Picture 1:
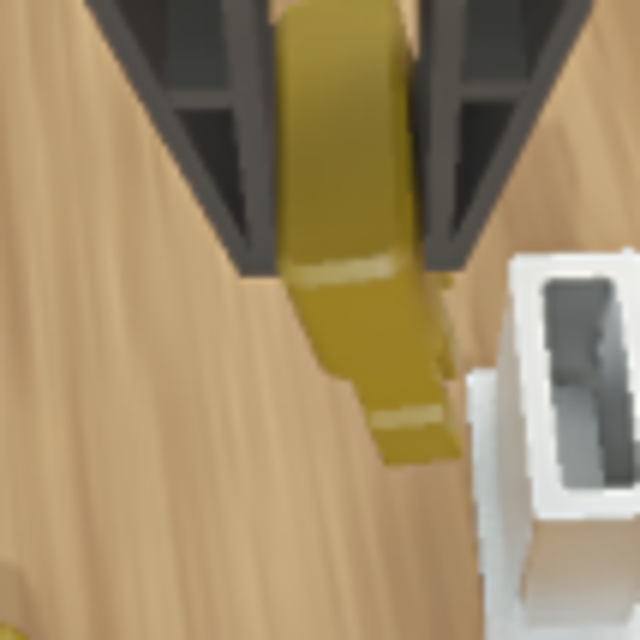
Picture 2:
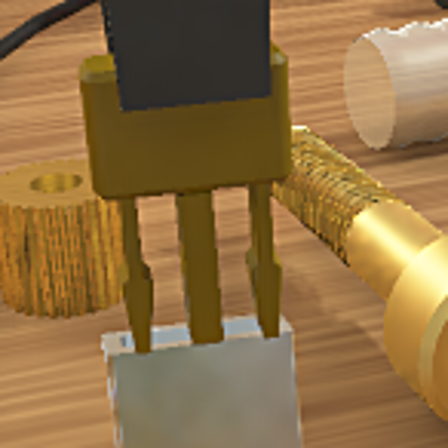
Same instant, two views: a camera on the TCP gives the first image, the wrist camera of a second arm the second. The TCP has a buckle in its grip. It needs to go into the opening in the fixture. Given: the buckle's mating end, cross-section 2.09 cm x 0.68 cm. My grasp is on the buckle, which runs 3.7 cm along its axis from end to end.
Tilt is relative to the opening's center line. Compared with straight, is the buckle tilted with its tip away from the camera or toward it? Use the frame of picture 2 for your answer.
It's tilted with its tip away from the camera.
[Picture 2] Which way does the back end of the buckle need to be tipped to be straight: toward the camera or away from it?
The back end needs to be tipped away from the camera.
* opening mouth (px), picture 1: (590, 380)
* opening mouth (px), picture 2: (196, 332)
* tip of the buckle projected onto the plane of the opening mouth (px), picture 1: (418, 384)
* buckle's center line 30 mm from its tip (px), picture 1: (356, 179)
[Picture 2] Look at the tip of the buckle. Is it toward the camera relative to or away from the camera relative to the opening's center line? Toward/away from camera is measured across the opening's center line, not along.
toward
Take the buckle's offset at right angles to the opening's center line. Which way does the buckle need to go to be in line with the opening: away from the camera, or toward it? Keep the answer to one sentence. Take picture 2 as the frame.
It needs to go away from the camera.
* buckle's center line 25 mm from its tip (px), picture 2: (189, 153)
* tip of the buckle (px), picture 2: (205, 334)
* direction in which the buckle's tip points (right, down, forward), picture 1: [0.21, 0.56, 0.80]
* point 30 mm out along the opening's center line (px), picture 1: (631, 195)
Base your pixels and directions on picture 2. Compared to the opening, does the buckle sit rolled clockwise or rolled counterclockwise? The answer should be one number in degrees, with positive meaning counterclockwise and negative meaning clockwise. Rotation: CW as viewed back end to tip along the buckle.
-1
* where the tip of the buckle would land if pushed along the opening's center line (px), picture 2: (207, 360)
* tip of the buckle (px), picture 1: (419, 366)
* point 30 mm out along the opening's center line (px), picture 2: (173, 121)
